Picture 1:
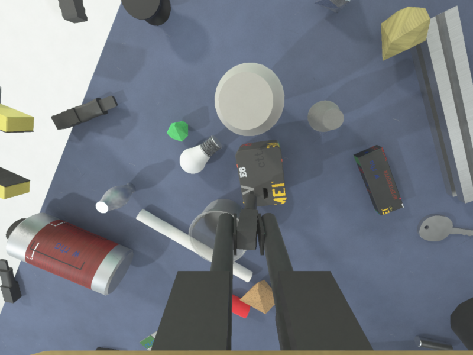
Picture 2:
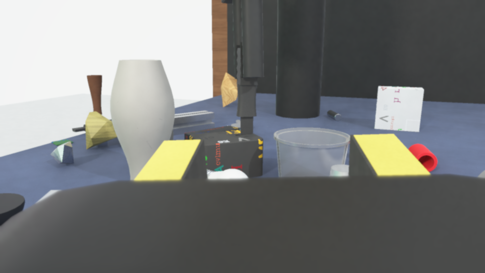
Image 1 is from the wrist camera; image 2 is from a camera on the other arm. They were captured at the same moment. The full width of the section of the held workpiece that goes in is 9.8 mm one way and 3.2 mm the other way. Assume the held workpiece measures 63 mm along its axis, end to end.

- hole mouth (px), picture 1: x=265, y=193
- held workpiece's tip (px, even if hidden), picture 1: x=252, y=195
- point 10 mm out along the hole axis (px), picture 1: x=265, y=198
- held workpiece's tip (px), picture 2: x=246, y=134
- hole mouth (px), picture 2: x=241, y=134
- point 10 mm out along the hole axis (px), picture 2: x=241, y=122
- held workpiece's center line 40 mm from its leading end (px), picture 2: x=247, y=80
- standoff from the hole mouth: 0.0028 m
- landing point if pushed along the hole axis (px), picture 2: x=246, y=137
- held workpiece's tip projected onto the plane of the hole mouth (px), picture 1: x=252, y=194
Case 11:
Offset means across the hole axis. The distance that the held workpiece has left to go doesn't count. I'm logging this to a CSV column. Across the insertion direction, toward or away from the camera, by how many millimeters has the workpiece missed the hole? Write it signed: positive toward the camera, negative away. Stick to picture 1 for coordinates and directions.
-1.7
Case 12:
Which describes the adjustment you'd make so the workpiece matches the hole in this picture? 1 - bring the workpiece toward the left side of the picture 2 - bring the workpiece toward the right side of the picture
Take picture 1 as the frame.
2
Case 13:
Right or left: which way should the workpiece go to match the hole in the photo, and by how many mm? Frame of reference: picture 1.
Right, 10.9 mm
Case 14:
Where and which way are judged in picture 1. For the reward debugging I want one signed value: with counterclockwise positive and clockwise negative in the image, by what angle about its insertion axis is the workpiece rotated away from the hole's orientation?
-10°
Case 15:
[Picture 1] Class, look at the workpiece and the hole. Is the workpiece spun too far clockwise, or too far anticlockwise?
clockwise
